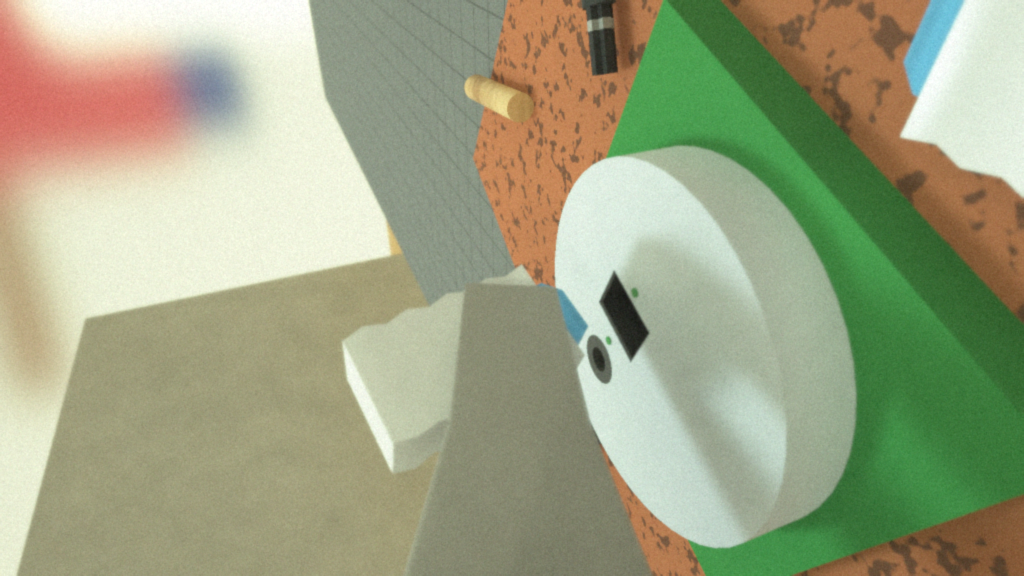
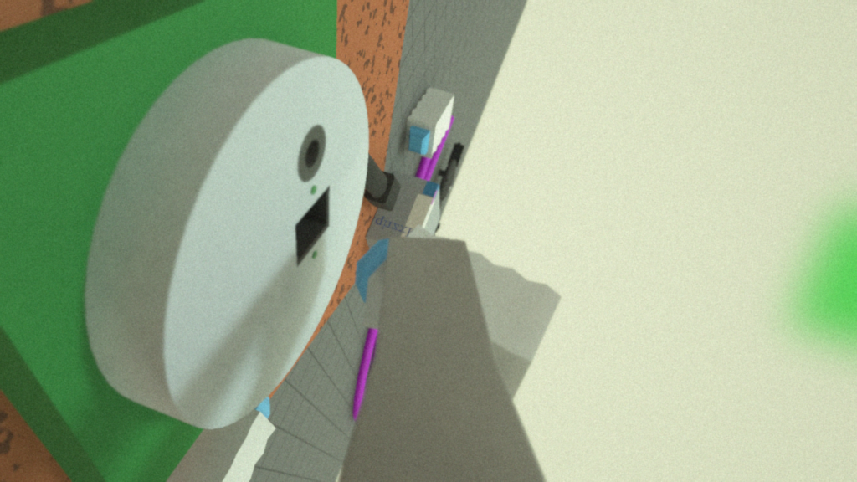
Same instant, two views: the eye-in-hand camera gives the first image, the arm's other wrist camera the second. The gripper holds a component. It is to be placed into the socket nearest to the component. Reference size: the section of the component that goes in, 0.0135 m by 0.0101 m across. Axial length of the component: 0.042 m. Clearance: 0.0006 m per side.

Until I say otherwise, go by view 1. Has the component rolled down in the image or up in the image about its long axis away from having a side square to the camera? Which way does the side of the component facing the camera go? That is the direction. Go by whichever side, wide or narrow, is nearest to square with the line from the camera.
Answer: Up

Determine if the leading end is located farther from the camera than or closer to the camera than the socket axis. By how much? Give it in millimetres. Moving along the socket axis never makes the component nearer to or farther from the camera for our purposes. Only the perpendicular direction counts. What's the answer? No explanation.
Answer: Closer, 5 mm

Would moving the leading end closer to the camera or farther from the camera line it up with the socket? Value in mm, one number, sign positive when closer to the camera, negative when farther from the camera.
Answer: -5

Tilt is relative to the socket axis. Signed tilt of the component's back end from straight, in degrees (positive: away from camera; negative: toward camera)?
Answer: -5°

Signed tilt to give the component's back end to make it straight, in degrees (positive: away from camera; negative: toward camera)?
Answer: +5°

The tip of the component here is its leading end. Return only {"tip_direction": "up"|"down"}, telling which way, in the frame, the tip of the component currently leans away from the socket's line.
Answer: {"tip_direction": "up"}

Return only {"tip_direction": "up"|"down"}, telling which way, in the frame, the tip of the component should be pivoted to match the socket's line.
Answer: {"tip_direction": "down"}

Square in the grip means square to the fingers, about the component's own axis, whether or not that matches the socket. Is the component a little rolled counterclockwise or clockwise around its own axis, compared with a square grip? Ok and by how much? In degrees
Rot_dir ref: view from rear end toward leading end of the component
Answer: Clockwise, 7°
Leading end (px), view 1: [571, 316]
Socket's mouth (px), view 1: [622, 316]
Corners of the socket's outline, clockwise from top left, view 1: [614, 272], [647, 332], [630, 359], [600, 302]
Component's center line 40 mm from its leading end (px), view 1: [379, 403]
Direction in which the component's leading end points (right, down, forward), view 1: [0.85, -0.34, 0.40]
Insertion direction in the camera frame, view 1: [0.93, -0.22, 0.31]
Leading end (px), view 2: [366, 261]
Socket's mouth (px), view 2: [313, 225]
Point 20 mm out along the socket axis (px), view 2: [396, 252]
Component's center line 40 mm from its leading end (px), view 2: [528, 343]
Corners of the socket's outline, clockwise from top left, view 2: [328, 188], [328, 225], [298, 264], [296, 225]
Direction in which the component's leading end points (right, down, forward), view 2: [-0.87, -0.42, 0.26]
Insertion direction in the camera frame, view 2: [-0.94, -0.30, 0.15]
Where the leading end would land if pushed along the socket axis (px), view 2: [314, 243]
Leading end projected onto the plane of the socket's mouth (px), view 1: [630, 301]
